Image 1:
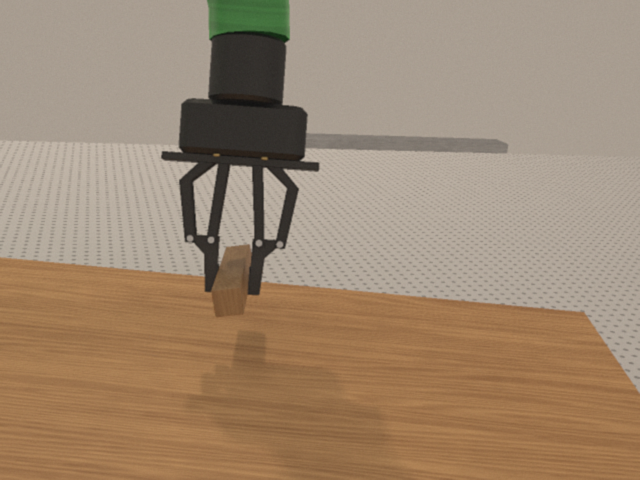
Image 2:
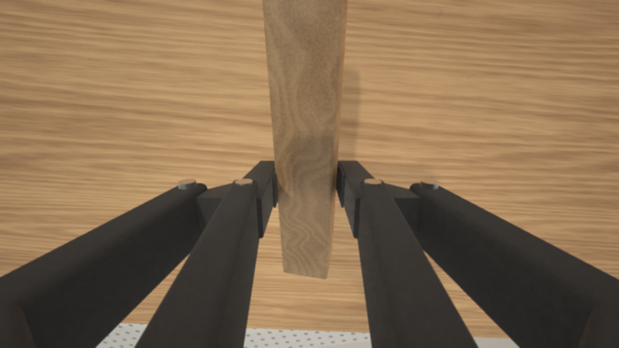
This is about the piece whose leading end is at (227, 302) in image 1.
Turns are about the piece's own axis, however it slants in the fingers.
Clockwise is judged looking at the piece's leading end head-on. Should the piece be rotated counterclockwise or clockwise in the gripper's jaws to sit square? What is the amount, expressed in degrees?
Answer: clockwise, 11°

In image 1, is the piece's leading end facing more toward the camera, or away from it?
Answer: toward

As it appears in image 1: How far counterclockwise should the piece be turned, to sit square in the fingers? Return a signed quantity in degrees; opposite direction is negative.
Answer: -11

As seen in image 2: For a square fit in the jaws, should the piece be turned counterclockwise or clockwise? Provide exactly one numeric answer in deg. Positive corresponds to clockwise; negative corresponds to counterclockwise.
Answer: -11

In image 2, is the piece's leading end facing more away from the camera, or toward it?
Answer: away

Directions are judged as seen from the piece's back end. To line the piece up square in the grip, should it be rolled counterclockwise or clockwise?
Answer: counterclockwise
